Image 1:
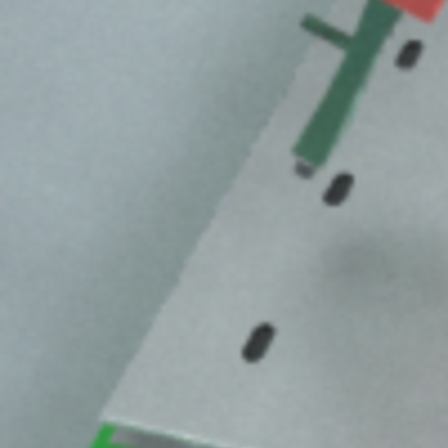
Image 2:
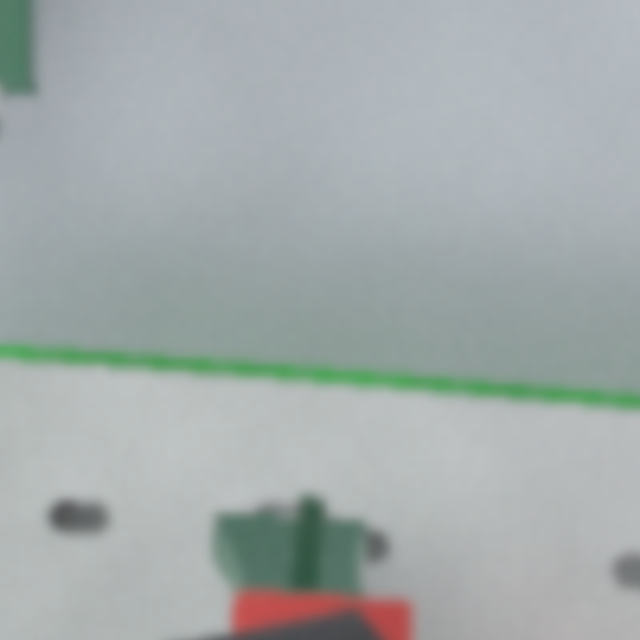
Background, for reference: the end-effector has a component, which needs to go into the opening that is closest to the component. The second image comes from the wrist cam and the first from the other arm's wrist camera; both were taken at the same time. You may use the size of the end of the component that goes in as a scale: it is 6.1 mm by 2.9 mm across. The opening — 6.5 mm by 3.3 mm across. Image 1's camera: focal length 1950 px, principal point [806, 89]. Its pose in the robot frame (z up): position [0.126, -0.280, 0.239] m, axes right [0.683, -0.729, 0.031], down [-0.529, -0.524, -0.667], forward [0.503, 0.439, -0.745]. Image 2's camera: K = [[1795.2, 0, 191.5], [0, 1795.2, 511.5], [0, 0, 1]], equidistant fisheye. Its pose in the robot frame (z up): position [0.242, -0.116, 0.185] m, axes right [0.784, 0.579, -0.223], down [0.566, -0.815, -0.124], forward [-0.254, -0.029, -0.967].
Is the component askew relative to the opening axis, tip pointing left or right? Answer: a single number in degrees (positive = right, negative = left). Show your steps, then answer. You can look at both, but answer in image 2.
Tip at [284, 518]
20 mm back along its center line: [300, 599]
If it were straight, that would be at [239, 487]
The difference has a component of 54.2 px right
At about 12.59 px/mm, that's 54.2 / 12.59 = 4.3 mm
Its rear end leans asin(4.3 / 20) = 12° that way, so its tip points left
So: -12
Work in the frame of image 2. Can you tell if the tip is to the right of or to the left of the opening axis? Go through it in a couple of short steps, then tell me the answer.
Tip at [284, 518], opening at [356, 545]
Gap along the axis ≈ 11.2 mm
Pushed straight in, it lands at [304, 532]
Its miss has a component of 51.5 px left
Scale that way ≈ 10.45 px/mm
Offset = 51.5 / 10.45 = 4.9 mm
So: Left
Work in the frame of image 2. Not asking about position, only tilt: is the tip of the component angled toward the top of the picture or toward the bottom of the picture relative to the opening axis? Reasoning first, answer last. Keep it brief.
Tip at [284, 518]
20 mm back along its center line: [300, 599]
If it were straight, that would be at [239, 487]
The difference has a component of 109.3 px toward the bottom of the picture
At about 12.72 px/mm, that's 109.3 / 12.72 = 8.6 mm
Its rear end leans asin(8.6 / 20) = 25° that way, so its tip points toward the top of the picture
So: Up
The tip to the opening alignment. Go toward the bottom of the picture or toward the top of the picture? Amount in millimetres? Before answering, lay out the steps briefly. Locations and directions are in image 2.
Tip at [284, 518], opening at [356, 545]
Gap along the axis ≈ 11.2 mm
Pushed straight in, it lands at [304, 532]
Its miss has a component of 13.6 px toward the top of the picture
Scale that way ≈ 10.5 px/mm
Offset = 13.6 / 10.5 = 1.3 mm
So: Down, 1.3 mm
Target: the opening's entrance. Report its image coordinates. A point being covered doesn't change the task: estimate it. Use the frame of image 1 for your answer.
[338, 189]
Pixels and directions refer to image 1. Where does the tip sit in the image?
[307, 165]
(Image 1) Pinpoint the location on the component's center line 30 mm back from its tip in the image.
[386, 8]
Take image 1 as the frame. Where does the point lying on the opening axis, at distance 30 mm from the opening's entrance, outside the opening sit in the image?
[305, 47]
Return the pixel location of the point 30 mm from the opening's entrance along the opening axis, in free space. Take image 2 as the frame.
[304, 504]
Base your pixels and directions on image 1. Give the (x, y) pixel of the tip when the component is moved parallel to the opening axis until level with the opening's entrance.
[320, 215]
